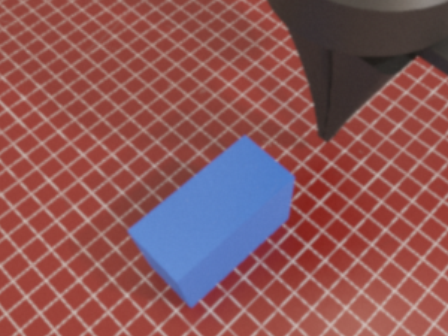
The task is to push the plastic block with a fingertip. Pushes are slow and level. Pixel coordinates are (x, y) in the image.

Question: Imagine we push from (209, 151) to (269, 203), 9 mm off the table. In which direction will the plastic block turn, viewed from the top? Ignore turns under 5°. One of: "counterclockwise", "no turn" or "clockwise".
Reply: clockwise
